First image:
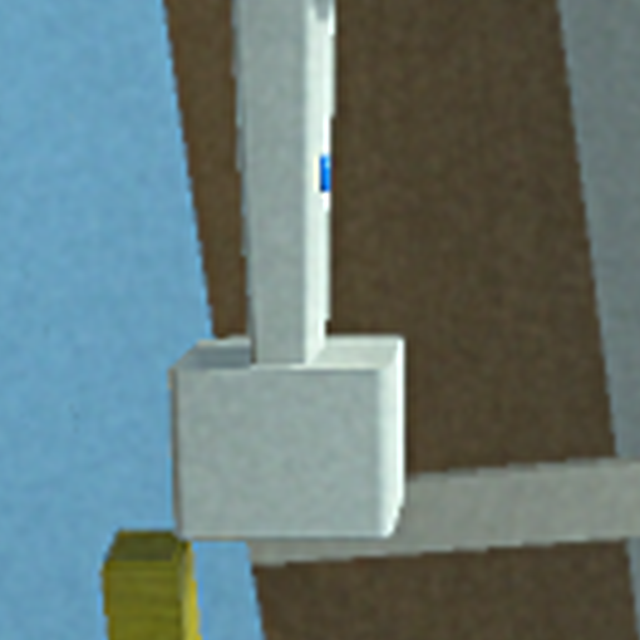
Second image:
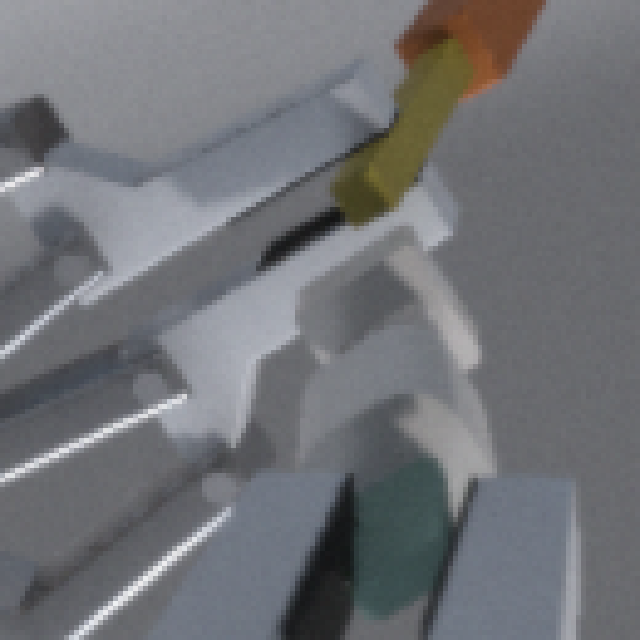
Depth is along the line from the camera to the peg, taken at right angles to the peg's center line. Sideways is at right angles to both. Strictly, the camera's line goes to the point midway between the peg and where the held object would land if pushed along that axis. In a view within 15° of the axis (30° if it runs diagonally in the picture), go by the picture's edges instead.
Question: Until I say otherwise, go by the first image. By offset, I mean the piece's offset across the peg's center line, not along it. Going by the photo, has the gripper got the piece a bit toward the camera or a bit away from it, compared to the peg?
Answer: A bit toward the camera, 5.0 mm.
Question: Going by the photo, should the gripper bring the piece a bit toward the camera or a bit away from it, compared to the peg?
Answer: A bit away from the camera, 5.0 mm.
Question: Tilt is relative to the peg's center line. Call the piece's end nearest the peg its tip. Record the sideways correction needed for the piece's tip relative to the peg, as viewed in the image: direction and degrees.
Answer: Right, 2°
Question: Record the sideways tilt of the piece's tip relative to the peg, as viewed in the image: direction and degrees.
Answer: Left, 2°
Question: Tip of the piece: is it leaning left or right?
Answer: Left.
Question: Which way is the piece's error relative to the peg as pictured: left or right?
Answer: Right
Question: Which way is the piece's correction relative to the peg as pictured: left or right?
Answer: Left
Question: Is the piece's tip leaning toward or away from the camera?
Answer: It's leaning toward the camera.
